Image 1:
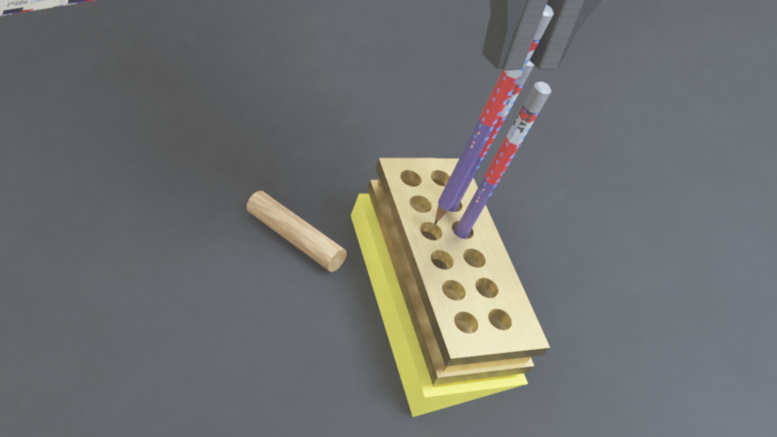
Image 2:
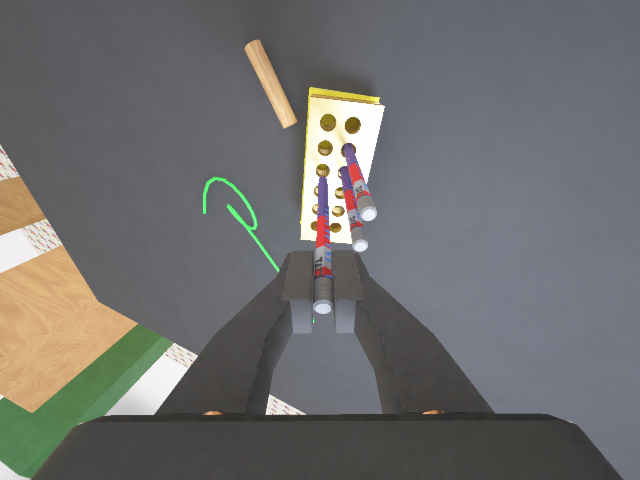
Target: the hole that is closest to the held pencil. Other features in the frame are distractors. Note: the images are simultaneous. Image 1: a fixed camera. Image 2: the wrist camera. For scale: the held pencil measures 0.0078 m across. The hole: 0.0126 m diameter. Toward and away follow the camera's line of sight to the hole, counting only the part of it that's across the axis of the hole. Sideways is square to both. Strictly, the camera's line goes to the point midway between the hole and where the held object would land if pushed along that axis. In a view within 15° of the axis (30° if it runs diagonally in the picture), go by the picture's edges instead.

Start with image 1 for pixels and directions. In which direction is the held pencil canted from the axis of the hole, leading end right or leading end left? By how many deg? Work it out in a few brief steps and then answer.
Leading end at x=434, y=224
50 mm back along its center line: x=469, y=156
If it were straight, that would be at x=469, y=156
The difference has a component of 0.3 px left
At about 2.14 px/mm, that's 0.3 / 2.14 = 0.1 mm
Its back end leans asin(0.1 / 50) = 0° that way
Answer: 0°

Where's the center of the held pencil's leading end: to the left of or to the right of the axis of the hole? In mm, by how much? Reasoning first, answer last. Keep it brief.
Leading end at x=434, y=224, hole at x=431, y=231
Gap along the axis ≈ 5.8 mm
Pushed straight in, it lands at x=431, y=231
Its miss has a component of 0.1 px right
Scale that way ≈ 1.92 px/mm
Offset = 0.1 / 1.92 = 0.1 mm
Answer: 0.1 mm right
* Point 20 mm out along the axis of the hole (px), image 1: x=443, y=206
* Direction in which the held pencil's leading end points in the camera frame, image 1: [-0.28, 0.64, 0.72]
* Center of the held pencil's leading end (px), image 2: x=322, y=173
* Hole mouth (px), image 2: x=322, y=170
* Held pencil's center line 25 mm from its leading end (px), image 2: x=322, y=186
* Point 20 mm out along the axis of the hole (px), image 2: x=322, y=180
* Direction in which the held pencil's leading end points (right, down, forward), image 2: [0.00, -0.58, 0.81]
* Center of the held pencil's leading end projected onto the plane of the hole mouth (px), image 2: x=322, y=170
